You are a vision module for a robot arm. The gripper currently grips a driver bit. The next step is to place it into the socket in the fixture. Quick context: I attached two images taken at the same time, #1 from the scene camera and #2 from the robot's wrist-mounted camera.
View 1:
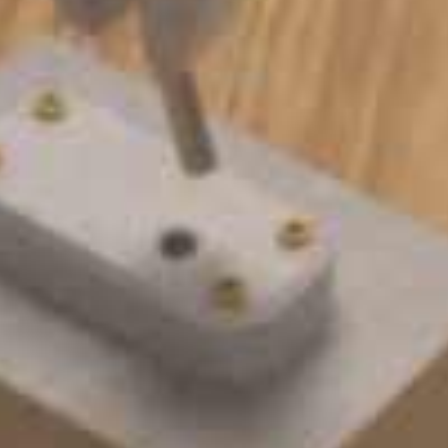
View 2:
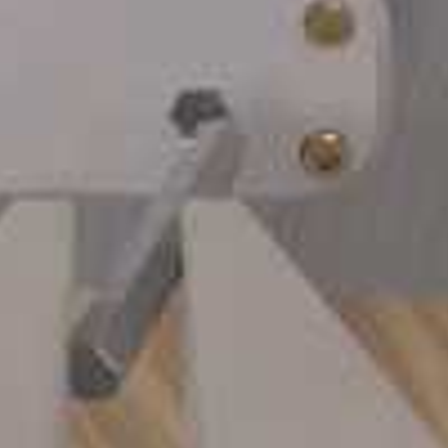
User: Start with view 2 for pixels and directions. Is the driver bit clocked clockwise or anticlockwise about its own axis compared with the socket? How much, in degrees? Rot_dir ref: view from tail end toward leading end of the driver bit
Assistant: Anticlockwise, 15.8 degrees
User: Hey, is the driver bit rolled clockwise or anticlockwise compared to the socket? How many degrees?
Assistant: Anticlockwise, 15.8 degrees
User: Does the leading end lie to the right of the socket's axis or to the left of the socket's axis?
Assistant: Right
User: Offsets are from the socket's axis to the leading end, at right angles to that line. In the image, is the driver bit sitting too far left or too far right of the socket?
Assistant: Right
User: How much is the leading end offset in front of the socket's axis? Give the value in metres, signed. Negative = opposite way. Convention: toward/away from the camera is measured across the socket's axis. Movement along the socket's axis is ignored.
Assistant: 0.0031
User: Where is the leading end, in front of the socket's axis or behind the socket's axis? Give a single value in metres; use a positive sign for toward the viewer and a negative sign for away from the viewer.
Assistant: 0.0031
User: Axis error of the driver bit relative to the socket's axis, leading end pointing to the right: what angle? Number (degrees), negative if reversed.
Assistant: 14.6
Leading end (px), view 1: (200, 168)
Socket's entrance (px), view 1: (176, 242)
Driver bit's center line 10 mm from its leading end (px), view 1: (180, 97)
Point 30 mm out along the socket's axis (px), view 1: (163, 50)
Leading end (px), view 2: (221, 142)
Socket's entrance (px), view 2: (199, 119)
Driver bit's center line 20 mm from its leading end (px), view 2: (151, 264)
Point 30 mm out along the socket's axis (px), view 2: (197, 307)
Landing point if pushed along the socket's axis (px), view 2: (220, 85)
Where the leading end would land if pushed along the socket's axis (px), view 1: (204, 234)
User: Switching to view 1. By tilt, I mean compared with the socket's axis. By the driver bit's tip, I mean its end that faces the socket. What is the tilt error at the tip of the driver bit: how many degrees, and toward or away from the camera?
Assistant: 10.2° toward the camera
